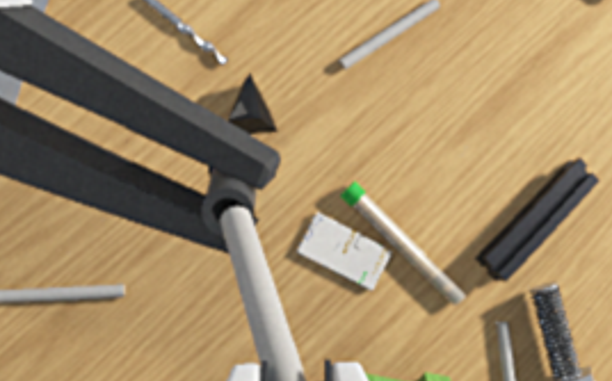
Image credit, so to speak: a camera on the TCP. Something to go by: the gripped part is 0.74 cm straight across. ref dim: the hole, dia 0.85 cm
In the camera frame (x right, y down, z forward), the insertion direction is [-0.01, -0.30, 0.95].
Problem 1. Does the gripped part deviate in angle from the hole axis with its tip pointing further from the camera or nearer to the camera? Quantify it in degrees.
nearer, 9 degrees
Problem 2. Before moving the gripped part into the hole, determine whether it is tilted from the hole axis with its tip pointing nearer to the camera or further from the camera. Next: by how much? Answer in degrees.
nearer, 9 degrees
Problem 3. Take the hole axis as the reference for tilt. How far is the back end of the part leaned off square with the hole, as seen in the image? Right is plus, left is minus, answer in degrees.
14°
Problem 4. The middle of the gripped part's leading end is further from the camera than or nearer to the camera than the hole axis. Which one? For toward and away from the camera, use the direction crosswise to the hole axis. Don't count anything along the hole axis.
nearer
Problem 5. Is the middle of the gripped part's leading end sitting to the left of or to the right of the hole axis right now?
right
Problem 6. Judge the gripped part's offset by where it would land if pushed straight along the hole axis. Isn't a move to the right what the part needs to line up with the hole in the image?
No
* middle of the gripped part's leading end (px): [236, 220]
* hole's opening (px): [227, 213]
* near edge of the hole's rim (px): [230, 197]
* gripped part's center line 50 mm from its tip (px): [280, 362]
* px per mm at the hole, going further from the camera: 3.7
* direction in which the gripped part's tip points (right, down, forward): [-0.22, -0.48, 0.85]
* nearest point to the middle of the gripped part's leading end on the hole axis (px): [225, 228]
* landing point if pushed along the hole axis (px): [238, 204]
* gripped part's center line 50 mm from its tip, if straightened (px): [220, 323]
